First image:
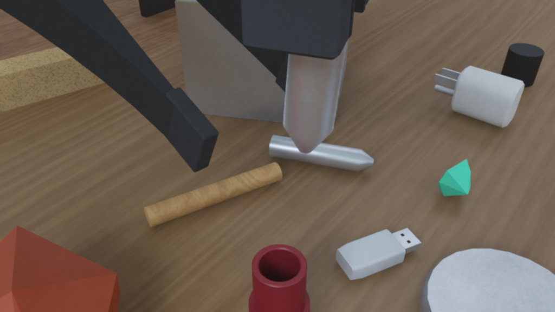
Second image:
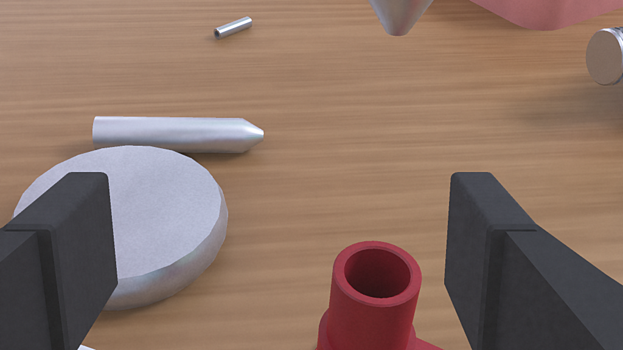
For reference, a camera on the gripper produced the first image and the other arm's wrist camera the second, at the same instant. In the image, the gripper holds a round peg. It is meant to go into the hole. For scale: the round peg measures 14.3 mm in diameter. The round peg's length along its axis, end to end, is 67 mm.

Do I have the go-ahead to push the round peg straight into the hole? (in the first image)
No. Swing the round peg's top 4 degrees left, pivoting on its tip. Shift the round peg 7.6 mm left and 4.4 mm away from the camera. Then slide it straight in.
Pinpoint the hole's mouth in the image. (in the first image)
(279, 264)
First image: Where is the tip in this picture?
(305, 149)
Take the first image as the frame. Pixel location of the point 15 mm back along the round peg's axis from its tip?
(310, 104)
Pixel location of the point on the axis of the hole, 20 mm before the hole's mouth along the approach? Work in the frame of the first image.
(279, 225)
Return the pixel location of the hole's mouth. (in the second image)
(377, 271)
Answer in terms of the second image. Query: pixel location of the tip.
(396, 31)
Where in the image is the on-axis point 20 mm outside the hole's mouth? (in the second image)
(388, 206)
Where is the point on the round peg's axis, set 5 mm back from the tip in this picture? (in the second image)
(398, 5)
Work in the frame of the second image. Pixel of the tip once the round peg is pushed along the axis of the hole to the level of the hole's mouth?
(366, 244)
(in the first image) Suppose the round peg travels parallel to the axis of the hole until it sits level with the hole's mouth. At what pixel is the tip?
(299, 274)
